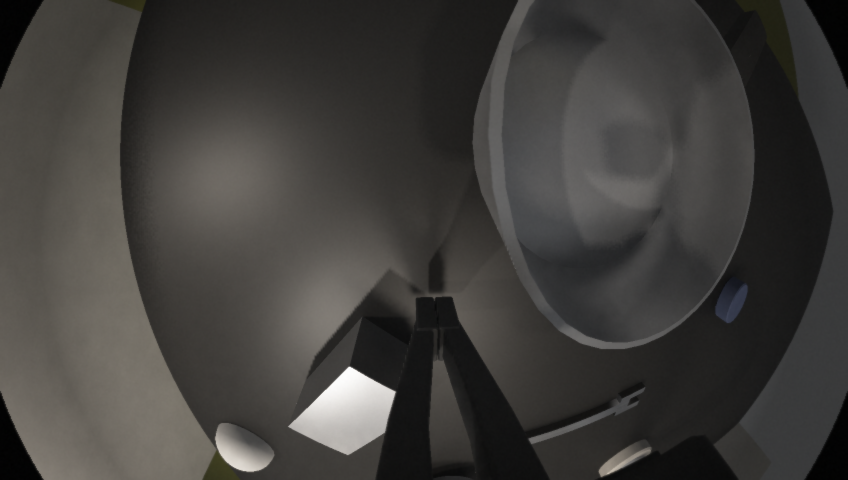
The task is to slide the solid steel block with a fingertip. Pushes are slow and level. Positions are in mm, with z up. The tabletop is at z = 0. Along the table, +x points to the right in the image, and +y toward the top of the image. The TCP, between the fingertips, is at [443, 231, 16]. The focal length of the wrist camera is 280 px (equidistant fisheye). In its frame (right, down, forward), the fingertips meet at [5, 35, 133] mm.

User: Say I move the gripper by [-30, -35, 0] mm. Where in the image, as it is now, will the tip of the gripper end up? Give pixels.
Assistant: [377, 366]

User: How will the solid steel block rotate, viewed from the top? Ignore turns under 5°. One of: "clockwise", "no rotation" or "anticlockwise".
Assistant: no rotation
